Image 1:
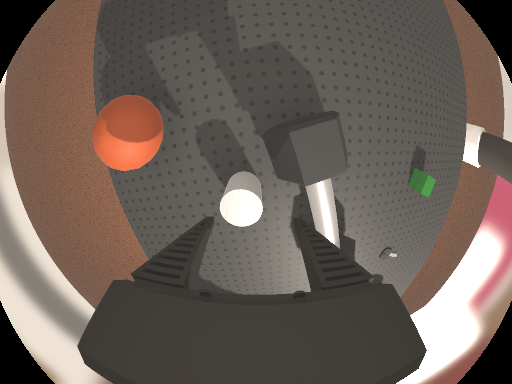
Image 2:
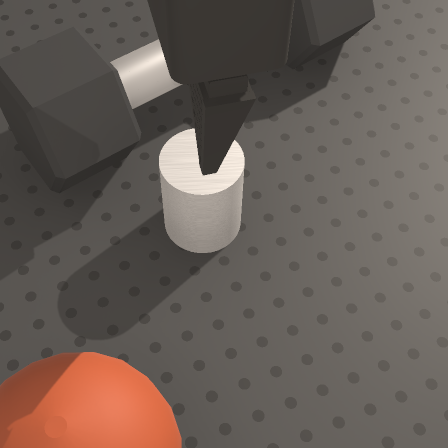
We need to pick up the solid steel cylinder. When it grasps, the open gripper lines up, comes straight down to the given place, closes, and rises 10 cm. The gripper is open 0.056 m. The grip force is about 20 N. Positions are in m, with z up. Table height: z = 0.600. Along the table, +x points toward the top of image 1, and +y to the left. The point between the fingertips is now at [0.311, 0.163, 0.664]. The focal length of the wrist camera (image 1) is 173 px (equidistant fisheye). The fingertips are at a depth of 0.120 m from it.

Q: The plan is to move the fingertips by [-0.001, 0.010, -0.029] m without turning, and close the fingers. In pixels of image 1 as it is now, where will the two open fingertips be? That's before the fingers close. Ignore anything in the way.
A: [210, 202] and [275, 203]

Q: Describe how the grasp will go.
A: It's held firmly, and lifts cleanly.

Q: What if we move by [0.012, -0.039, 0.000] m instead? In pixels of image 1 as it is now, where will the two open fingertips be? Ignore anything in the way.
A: [270, 205] and [345, 205]

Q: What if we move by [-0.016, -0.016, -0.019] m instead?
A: [239, 223] and [304, 223]
